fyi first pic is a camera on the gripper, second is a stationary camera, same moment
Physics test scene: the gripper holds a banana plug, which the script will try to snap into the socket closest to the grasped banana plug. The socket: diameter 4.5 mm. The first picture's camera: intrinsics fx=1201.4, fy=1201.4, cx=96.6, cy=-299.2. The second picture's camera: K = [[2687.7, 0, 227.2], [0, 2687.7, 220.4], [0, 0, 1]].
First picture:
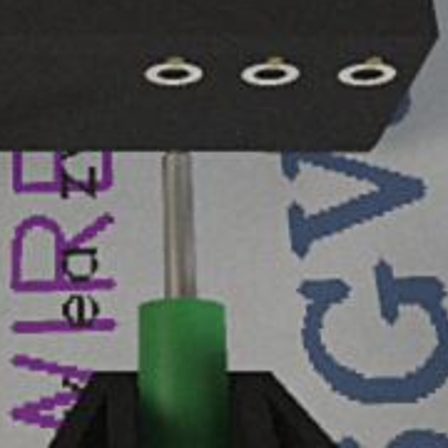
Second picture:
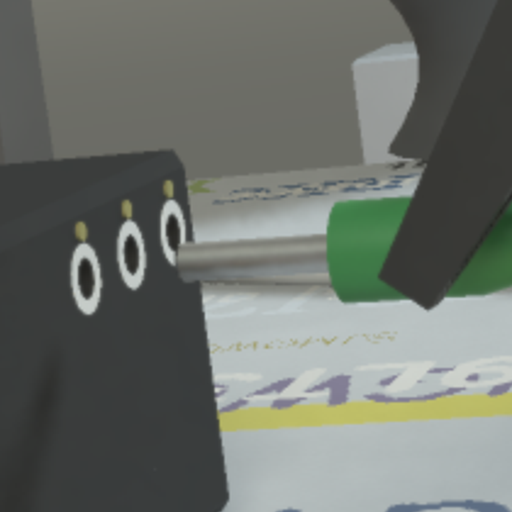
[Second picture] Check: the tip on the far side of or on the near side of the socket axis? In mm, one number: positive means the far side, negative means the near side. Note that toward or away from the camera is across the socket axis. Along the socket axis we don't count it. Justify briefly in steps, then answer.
The second picture: tip at (179, 262), socket at (85, 278)
The first picture: tip at (176, 153), socket at (173, 73)
Let g be the gap along the axis, d the offset away from the second picture's camera, and s the offset downward in the second picture
s ≈ -1.0 mm
In the second picture it looks 9.8 mm out along the axis: 0.92 g + 0.4 d = 9.8
In the first picture it looks 0.0 mm across the axis (right is positive): 0.97 d - 0.23 s = 0.0
Solving: g = 10.8 mm, d = -0.2 mm
So: -0.2

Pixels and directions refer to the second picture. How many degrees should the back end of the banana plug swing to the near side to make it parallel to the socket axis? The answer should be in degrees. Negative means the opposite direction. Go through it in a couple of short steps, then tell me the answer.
If it were straight, the banana plug would be seen about 68° from end-on
It's seen about 68° from end-on
Its back end leans 68 - 68 = 0°
So: 0

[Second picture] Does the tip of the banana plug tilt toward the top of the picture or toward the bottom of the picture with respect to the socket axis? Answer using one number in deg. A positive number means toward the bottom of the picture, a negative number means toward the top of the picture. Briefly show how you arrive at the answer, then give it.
Tip at (179, 262)
30 mm back along its center line: (456, 245)
If it were straight, that would be at (456, 242)
The difference has a component of 2.7 px toward the bottom of the picture
At about 9.99 px/mm, that's 2.7 / 9.99 = 0.3 mm
Its back end leans asin(0.3 / 30) = 1° that way, so its tip points toward the top of the picture
So: -1
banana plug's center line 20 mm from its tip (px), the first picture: (181, 326)
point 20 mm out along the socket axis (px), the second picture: (263, 265)
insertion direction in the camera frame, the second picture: [-0.93, 0.07, 0.35]
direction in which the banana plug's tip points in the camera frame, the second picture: [-0.93, 0.06, 0.36]
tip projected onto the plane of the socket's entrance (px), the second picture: (84, 269)
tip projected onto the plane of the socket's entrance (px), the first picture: (173, 71)
